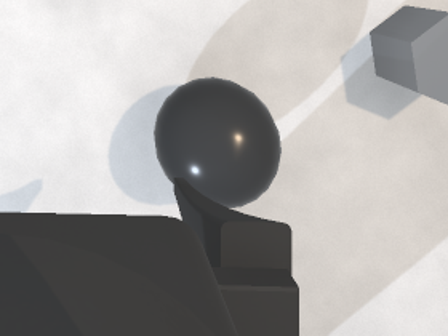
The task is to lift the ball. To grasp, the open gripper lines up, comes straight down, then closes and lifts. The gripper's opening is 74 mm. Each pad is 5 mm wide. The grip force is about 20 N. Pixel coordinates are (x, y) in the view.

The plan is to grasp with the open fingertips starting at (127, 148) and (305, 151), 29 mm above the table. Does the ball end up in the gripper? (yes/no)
yes
